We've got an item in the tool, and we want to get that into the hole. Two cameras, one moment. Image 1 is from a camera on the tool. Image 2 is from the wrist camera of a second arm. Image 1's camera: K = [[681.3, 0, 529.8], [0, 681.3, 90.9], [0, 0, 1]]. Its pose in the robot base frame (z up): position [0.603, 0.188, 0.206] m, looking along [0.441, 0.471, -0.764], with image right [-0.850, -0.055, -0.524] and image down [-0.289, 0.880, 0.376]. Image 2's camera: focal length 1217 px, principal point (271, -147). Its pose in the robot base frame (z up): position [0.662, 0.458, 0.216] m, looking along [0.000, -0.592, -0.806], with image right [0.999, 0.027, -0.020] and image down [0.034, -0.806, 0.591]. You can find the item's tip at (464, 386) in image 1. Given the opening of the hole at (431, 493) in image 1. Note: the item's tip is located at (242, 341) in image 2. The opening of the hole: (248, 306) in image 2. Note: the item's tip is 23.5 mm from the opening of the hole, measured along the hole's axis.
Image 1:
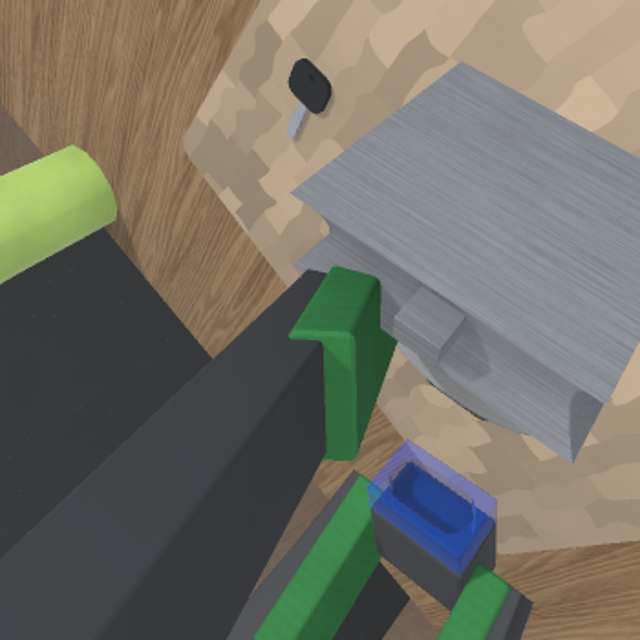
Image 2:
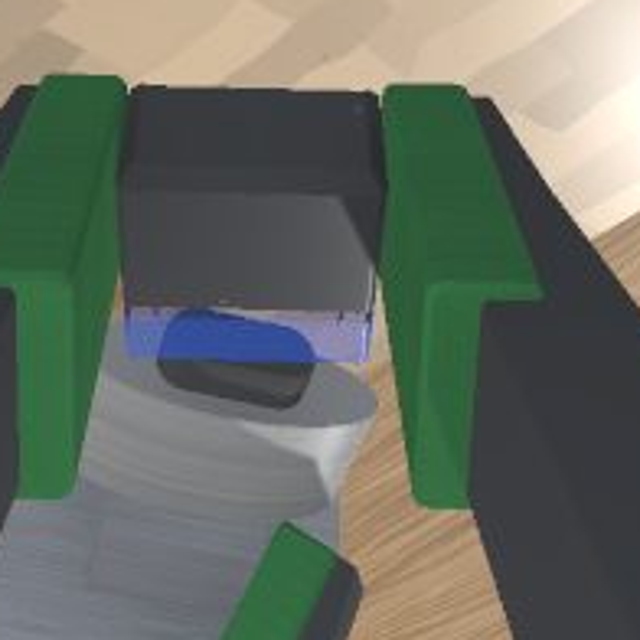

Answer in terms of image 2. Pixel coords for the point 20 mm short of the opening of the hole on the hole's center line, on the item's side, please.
(245, 409)
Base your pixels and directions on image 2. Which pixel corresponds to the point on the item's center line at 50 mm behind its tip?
(162, 549)
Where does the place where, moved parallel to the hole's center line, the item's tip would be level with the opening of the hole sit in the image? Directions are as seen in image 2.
(245, 222)
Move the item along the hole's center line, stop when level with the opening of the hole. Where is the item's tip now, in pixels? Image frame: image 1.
(465, 452)
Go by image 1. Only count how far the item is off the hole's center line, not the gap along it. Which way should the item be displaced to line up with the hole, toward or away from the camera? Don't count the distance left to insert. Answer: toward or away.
toward
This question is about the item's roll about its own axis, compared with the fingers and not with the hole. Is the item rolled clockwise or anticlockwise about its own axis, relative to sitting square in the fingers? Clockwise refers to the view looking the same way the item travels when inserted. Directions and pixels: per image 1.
clockwise
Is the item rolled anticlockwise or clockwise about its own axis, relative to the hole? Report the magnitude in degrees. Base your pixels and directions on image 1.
anticlockwise, 3°
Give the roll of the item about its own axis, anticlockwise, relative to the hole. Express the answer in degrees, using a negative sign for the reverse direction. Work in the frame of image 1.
3
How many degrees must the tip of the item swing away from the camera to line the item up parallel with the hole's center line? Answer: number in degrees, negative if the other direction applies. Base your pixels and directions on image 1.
-11
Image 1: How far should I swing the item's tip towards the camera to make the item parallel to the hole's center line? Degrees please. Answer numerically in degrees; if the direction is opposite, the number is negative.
11
